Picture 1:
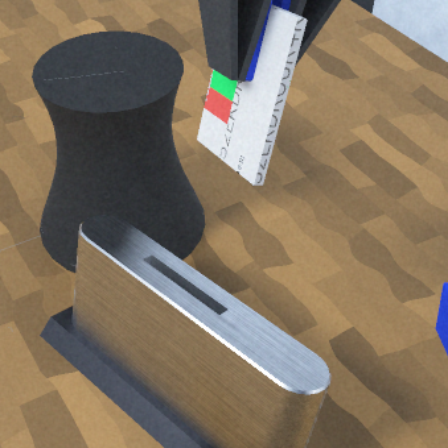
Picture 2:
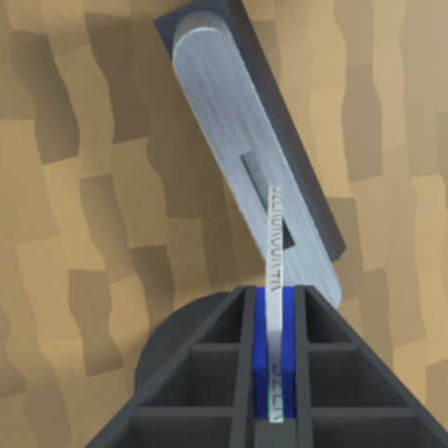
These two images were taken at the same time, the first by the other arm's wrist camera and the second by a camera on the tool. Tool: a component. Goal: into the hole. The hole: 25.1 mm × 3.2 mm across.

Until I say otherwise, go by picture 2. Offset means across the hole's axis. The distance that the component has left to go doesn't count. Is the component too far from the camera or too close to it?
Too close to the camera, by 5.0 mm.
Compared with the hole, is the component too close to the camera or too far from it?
Too close
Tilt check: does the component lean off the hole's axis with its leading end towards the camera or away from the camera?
Towards
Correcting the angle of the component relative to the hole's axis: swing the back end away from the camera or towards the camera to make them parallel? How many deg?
Towards, 5°
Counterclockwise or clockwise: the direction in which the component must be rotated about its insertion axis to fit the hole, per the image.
counterclockwise
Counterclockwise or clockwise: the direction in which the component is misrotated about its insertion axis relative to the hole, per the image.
clockwise
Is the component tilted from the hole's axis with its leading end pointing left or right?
Right
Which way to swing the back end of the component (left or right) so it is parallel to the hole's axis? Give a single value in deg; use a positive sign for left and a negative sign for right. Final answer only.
-8
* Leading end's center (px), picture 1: x=227, y=162
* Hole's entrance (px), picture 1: x=184, y=283
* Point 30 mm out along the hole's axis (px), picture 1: x=204, y=174
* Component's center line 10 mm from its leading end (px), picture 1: x=239, y=115
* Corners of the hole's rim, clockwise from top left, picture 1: x=142, y=259, x=151, y=254, x=228, y=309, x=219, y=315
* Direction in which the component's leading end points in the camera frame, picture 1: [-0.19, 0.89, 0.42]
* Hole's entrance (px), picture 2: x=268, y=201
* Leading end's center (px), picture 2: x=276, y=245
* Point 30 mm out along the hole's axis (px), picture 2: x=284, y=256
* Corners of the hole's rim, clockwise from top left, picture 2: x=239, y=155, x=252, y=149, x=295, y=245, x=283, y=250
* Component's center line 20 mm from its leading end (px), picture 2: x=275, y=311
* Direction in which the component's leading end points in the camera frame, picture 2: [0.05, -0.49, 0.87]
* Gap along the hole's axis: 35.5 mm
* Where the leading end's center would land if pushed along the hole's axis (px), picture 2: x=258, y=182
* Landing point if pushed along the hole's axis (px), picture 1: x=200, y=294
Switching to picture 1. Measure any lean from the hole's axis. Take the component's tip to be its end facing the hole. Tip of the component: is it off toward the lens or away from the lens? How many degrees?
Toward the lens, 10°
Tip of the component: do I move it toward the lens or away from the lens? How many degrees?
Away from the lens, 10°
